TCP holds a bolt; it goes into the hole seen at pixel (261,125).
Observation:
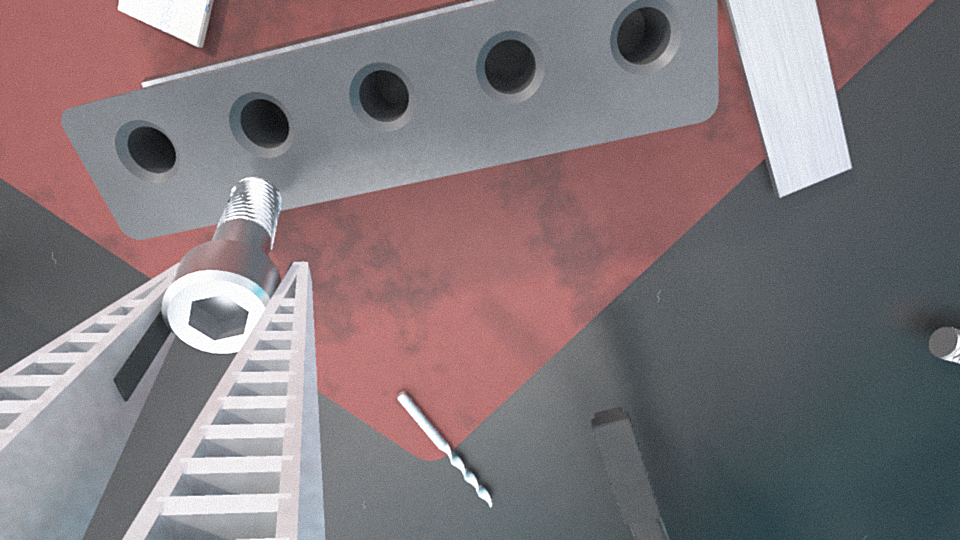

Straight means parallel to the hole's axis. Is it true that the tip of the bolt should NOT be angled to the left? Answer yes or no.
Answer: yes
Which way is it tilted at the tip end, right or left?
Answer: left
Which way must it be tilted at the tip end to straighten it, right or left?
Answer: right
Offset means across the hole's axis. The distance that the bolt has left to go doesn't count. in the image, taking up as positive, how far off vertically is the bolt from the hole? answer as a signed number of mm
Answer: -15 mm
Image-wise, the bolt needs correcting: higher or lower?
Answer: Higher
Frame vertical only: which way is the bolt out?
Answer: Toward the bottom
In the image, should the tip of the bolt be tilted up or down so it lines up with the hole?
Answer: down
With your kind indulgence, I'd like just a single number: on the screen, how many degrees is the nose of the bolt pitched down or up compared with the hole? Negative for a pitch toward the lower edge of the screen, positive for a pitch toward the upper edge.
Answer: +6.2°
